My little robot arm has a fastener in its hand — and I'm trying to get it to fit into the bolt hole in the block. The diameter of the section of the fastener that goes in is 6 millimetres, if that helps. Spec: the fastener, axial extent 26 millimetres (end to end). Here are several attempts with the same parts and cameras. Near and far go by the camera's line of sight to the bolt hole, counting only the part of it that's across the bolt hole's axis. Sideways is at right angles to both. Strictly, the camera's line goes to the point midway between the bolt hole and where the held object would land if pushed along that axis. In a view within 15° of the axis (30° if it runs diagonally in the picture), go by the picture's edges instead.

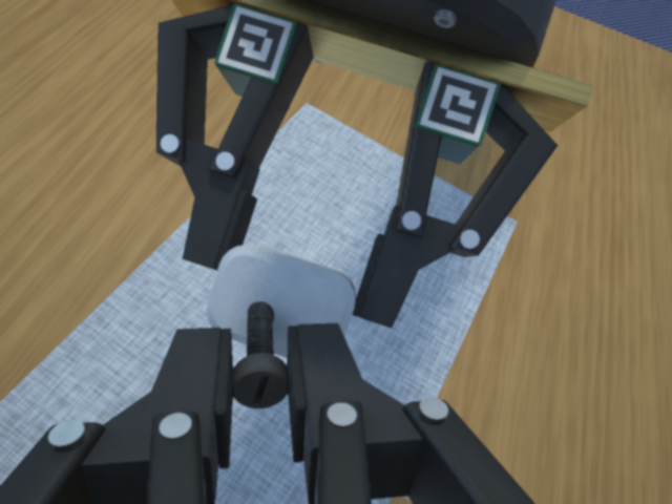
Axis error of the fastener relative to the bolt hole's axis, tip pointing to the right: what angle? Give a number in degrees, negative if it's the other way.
-11.0
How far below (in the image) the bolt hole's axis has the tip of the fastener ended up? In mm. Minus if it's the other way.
-1.4
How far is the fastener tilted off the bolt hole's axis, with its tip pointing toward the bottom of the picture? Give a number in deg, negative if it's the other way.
-29.1
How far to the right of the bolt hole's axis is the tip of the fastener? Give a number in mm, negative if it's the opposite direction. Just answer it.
0.1
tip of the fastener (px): (259, 310)
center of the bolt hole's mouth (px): (260, 315)

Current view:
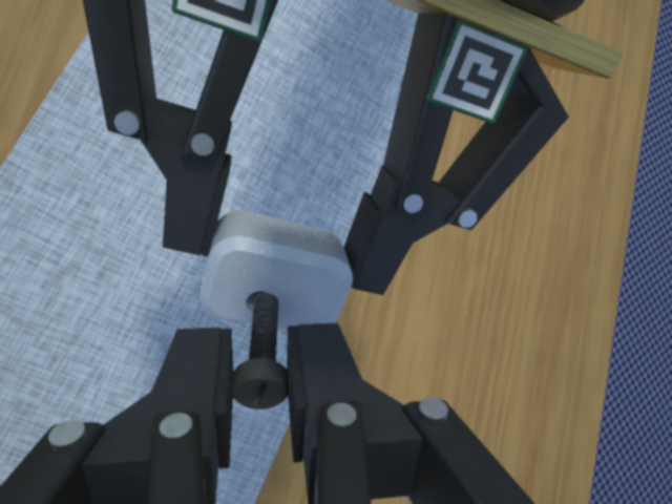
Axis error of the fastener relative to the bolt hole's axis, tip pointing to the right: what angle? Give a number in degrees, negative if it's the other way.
4.0
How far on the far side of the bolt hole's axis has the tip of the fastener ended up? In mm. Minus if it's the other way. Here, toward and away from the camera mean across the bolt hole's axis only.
-1.5
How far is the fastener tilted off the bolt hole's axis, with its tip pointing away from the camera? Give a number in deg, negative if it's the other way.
-10.1
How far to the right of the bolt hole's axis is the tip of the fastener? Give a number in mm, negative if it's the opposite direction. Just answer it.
1.6
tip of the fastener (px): (266, 301)
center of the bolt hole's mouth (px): (260, 302)

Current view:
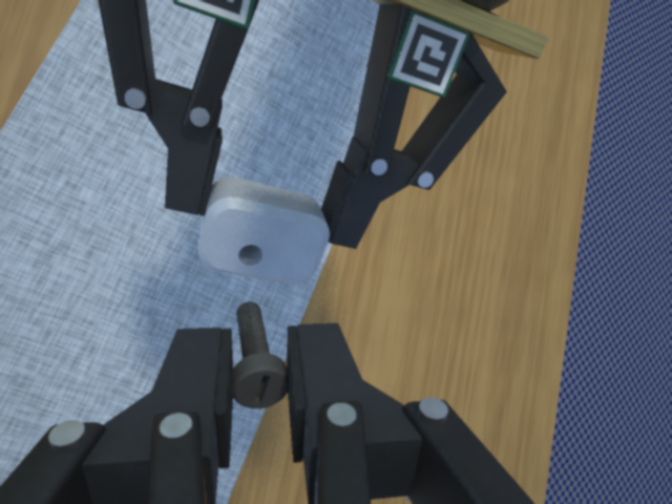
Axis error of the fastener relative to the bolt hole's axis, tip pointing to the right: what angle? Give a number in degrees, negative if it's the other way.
-3.1
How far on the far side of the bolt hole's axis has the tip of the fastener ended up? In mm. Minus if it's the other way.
1.1
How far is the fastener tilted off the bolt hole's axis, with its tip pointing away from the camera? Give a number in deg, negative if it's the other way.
-0.3
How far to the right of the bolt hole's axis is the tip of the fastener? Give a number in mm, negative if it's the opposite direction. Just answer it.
-1.7
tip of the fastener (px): (248, 310)
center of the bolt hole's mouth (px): (250, 255)

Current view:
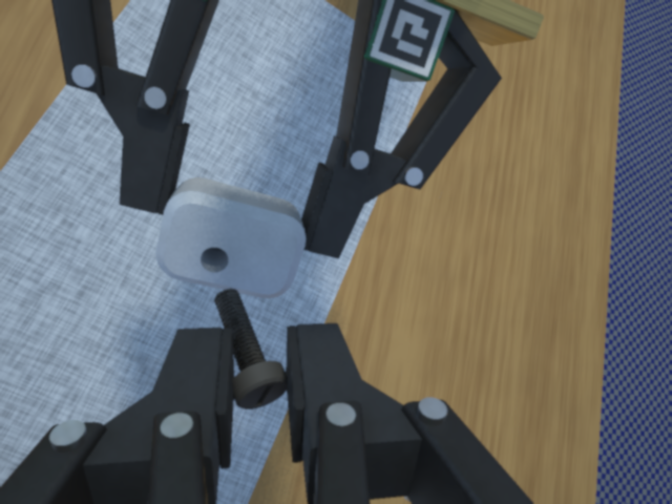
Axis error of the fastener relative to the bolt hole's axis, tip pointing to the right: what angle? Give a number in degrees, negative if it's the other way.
-23.0
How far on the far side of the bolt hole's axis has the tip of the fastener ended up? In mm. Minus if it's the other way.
3.6
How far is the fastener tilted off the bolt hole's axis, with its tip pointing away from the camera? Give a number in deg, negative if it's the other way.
-24.2
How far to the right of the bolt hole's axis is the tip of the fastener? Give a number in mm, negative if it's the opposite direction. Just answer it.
4.1
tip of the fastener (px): (226, 296)
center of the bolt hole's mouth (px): (214, 259)

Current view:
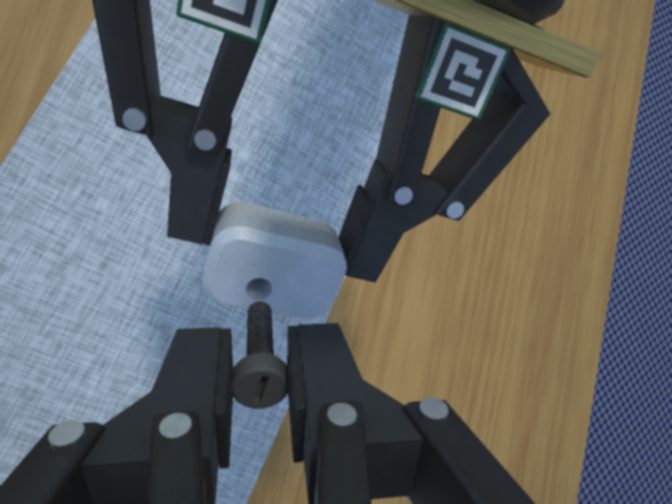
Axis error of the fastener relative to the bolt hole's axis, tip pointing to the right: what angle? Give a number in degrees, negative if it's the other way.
0.0
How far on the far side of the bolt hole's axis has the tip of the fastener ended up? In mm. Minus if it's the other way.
0.0
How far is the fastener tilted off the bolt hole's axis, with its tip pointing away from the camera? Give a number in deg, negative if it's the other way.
0.0
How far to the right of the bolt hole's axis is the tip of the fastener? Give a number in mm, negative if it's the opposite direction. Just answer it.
0.0
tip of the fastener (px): (259, 310)
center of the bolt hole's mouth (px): (259, 289)

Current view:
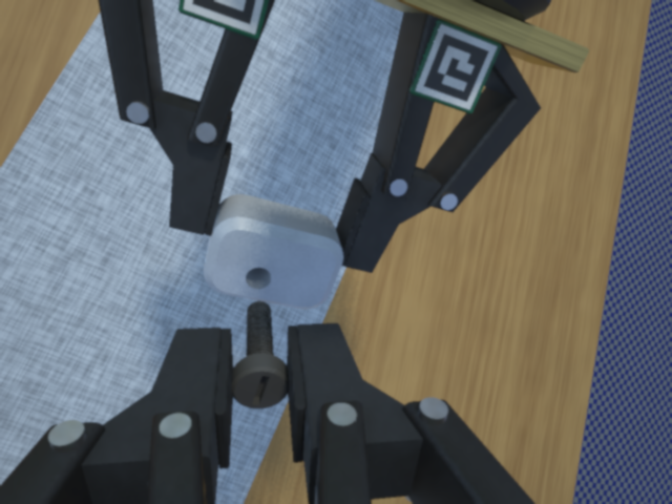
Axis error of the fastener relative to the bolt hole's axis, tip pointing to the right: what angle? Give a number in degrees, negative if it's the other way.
-0.3
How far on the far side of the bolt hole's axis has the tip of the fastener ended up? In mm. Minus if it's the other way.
0.2
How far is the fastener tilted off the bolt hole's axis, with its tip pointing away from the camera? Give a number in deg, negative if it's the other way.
-0.3
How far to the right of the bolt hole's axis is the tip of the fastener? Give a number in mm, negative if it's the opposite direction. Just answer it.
0.0
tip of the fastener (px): (258, 310)
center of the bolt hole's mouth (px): (258, 278)

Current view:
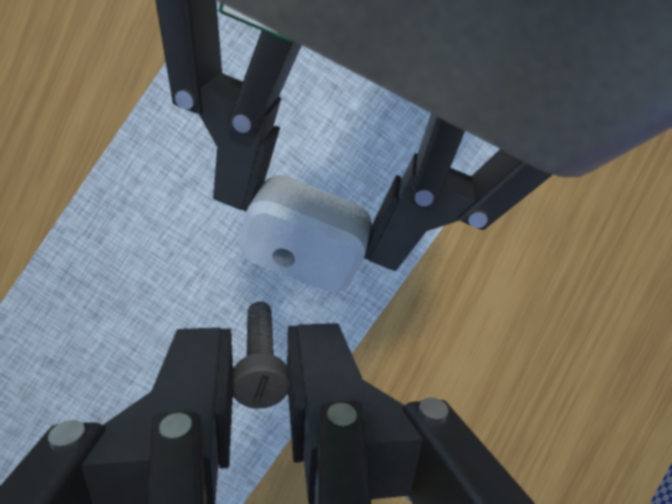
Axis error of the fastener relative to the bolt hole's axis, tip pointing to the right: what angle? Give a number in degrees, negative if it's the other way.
-14.5
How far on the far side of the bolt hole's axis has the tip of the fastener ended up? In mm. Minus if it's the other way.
-4.2
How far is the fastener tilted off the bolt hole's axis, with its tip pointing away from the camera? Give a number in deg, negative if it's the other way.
14.9
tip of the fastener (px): (259, 310)
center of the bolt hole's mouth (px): (283, 257)

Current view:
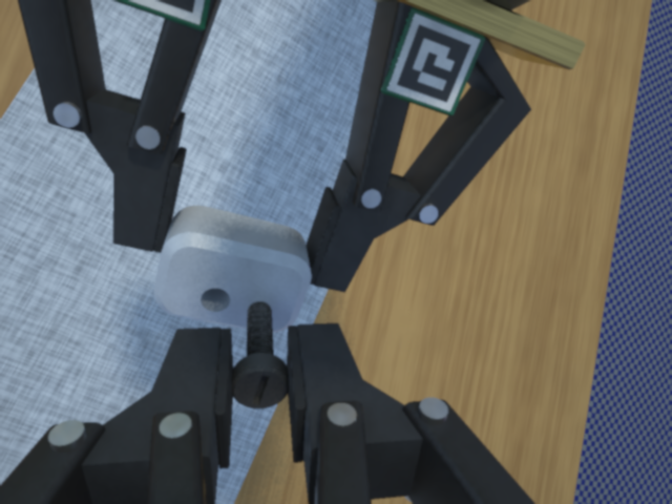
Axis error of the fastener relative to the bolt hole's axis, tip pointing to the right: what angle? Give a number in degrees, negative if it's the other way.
0.0
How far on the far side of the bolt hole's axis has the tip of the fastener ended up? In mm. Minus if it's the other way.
2.0
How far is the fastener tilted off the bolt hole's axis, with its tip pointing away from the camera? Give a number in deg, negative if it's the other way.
0.0
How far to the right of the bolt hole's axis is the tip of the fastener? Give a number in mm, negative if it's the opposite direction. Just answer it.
10.5
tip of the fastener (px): (259, 310)
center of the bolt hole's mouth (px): (215, 300)
